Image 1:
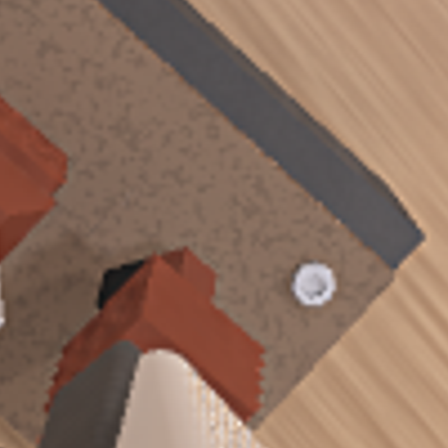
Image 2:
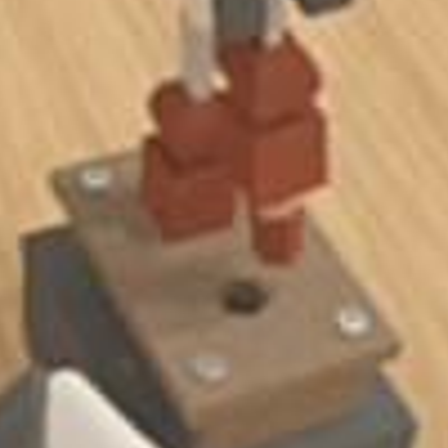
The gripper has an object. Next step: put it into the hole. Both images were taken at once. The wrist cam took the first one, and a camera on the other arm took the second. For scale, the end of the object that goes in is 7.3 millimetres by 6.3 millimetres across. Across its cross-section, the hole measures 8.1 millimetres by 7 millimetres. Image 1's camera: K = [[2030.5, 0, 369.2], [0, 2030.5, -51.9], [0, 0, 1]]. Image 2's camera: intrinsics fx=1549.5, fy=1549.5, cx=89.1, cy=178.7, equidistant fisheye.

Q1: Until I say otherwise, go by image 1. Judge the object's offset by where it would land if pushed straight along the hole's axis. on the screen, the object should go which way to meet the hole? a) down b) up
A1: a
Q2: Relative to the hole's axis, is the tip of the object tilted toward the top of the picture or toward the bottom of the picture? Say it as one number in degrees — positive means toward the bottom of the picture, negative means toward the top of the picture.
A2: -5.3
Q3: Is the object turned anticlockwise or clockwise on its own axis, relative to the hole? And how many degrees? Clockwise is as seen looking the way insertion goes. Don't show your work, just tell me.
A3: 0.7° anticlockwise
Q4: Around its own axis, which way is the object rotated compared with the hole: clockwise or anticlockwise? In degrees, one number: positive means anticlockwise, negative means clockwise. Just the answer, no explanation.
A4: 0.7
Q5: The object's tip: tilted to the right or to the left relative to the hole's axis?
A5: Right
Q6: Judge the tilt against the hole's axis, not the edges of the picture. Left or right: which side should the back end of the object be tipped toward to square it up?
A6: Right
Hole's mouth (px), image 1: (136,300)
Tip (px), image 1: (177,284)
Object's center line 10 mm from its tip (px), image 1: (169,324)
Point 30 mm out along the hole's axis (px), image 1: (143,397)
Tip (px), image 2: (277,251)
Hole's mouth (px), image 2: (242,297)
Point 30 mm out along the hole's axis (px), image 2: (260,139)
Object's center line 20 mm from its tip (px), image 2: (272,149)
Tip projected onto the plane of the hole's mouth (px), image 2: (272,289)
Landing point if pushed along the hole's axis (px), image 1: (174,264)
